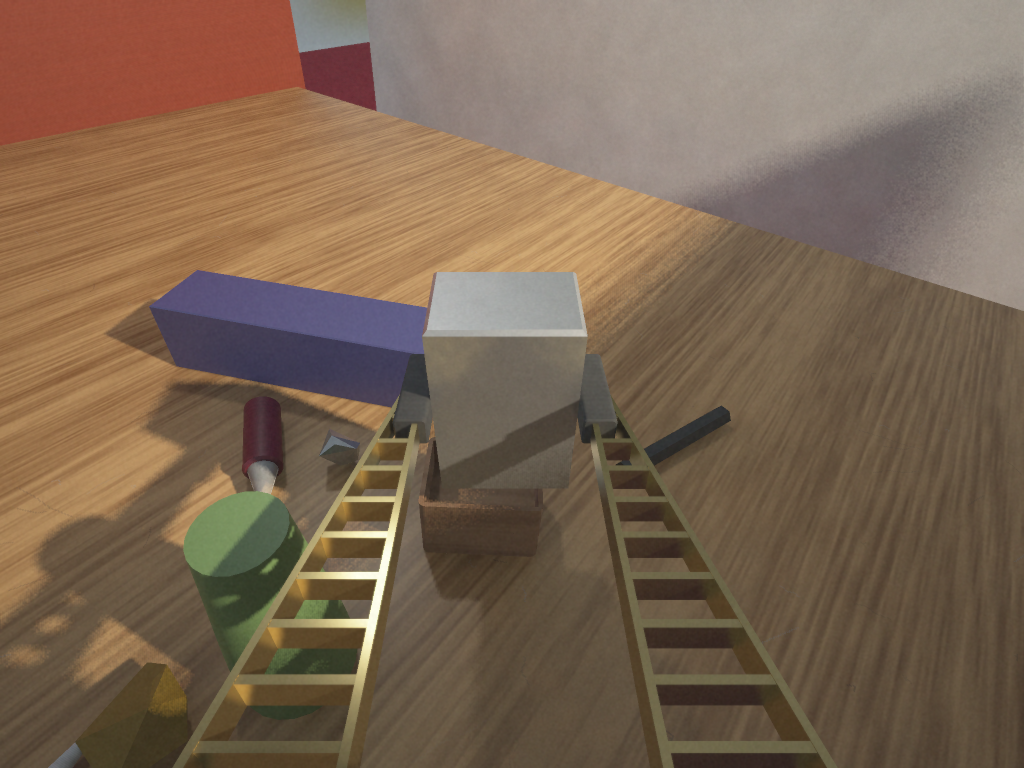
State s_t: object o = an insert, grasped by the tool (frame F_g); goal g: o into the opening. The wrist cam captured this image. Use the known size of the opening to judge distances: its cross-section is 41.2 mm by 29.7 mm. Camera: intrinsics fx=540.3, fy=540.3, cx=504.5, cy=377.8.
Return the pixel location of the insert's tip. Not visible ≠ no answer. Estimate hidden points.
(505, 455)
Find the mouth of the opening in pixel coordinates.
(483, 471)
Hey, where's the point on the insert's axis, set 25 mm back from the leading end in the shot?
(505, 404)
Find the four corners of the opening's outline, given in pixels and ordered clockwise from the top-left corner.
(433, 440), (536, 444), (538, 507), (423, 501)
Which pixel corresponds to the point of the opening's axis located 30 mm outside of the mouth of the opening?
(484, 415)
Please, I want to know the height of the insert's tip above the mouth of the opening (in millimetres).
18.1
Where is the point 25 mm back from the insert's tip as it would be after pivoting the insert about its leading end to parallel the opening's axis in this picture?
(508, 403)
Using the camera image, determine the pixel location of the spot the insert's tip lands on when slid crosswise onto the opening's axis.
(483, 439)
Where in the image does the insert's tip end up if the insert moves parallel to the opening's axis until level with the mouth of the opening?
(503, 488)
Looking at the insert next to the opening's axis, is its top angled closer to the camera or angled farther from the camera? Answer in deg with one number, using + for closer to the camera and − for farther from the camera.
1
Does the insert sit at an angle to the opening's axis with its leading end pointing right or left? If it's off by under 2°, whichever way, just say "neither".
right
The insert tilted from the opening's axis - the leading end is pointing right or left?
right
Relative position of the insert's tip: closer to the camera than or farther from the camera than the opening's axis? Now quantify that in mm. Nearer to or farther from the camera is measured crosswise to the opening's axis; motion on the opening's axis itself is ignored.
7.1 mm closer
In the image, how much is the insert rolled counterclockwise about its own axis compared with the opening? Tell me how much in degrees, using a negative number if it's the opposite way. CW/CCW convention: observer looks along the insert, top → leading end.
1
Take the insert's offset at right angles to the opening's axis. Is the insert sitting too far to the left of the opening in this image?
No
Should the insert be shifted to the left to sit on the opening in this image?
Yes
